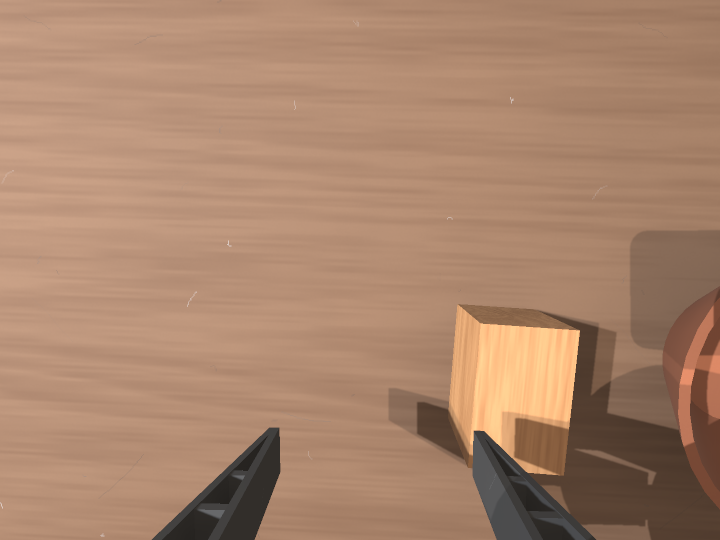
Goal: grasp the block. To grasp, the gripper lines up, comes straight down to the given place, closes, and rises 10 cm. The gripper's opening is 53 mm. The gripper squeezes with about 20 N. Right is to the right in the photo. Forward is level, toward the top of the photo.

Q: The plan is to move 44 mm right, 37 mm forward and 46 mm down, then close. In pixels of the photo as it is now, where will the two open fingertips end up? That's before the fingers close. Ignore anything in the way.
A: (422, 294) and (565, 295)

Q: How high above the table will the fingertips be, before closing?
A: 13 mm

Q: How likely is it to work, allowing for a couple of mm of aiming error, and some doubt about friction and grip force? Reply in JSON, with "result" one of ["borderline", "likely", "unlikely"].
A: {"result": "unlikely"}
